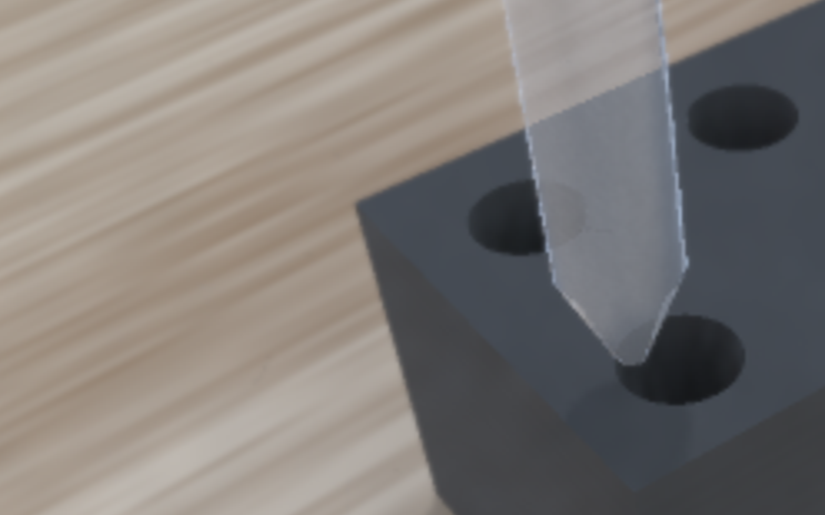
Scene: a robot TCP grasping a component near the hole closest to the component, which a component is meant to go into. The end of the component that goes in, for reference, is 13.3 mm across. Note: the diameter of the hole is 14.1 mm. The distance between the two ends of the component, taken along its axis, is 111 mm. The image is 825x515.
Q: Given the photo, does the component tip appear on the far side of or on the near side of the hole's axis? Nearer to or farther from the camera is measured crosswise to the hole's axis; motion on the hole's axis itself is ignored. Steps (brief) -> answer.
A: Leading end at (631, 354), hole at (679, 358)
Gap along the axis ≈ 4.7 mm
Pushed straight in, it lands at (635, 386)
Its miss has a component of 23.1 px to the near side
Scale that way ≈ 6.45 px/mm
Offset = 23.1 / 6.45 = 3.6 mm
=> near side
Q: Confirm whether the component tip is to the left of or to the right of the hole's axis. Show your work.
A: Leading end at (631, 354), hole at (679, 358)
Gap along the axis ≈ 4.7 mm
Pushed straight in, it lands at (635, 386)
Its miss has a component of 46.9 px left
Scale that way ≈ 9.41 px/mm
Offset = 46.9 / 9.41 = 5.0 mm
=> left
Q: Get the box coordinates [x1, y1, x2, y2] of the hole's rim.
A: [614, 314, 745, 404]
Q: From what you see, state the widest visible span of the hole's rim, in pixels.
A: 131 px
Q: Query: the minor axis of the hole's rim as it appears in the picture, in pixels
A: 89 px
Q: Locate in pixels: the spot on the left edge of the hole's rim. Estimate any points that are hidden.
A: (614, 366)
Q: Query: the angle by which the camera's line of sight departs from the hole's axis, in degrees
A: 47 degrees
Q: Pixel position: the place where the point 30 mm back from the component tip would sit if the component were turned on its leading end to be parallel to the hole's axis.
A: (597, 110)
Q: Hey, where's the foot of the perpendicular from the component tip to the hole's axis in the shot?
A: (676, 326)
